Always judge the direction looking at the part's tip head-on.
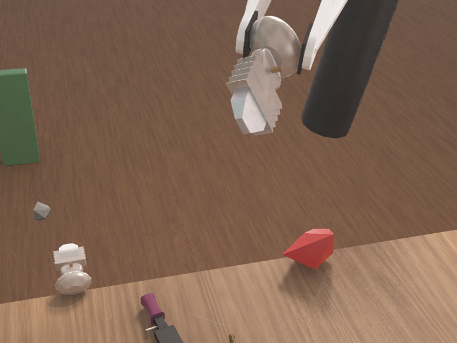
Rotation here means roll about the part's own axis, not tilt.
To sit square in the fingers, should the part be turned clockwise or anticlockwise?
clockwise

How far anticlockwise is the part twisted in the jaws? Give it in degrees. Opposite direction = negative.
30
